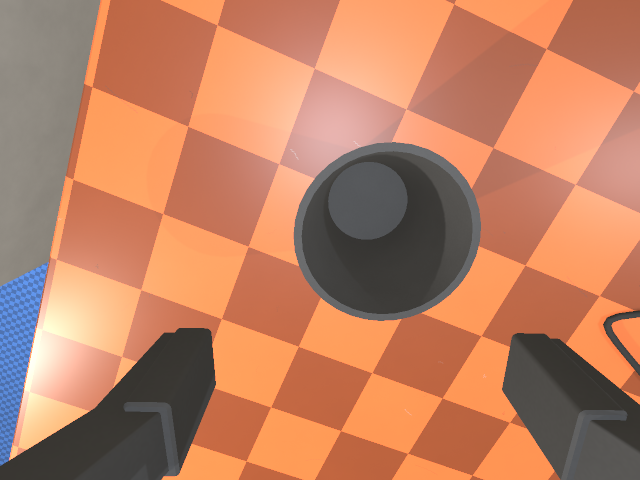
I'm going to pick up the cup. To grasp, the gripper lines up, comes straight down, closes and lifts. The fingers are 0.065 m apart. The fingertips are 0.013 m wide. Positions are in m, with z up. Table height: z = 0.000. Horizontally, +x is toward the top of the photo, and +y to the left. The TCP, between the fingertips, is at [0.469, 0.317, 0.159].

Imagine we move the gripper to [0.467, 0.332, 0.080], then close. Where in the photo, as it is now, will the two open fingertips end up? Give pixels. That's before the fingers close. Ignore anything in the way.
[231, 249] and [384, 252]

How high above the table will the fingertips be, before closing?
0.080 m

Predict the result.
The fingers miss it, and close on air.

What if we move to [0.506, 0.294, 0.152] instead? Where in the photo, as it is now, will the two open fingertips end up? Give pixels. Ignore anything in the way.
[317, 187] and [627, 191]
